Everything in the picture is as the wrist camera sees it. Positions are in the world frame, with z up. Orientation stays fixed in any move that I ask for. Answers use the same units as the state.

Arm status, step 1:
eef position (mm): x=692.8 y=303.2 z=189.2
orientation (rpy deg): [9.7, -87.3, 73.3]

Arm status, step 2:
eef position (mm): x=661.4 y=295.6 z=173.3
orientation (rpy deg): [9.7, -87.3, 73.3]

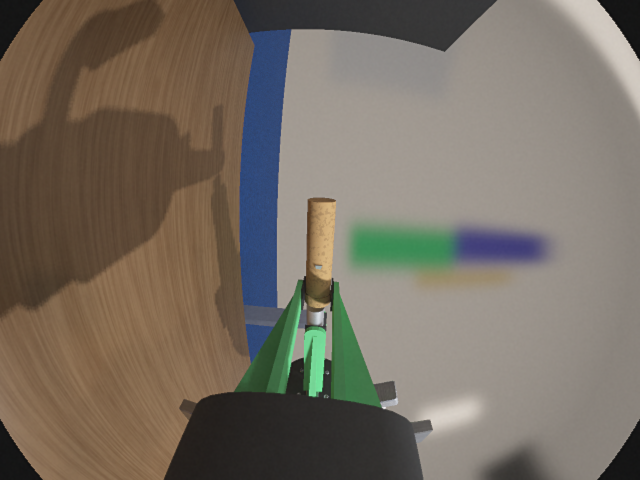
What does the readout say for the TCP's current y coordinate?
295.6 mm

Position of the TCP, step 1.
x=692.8 y=303.2 z=189.2
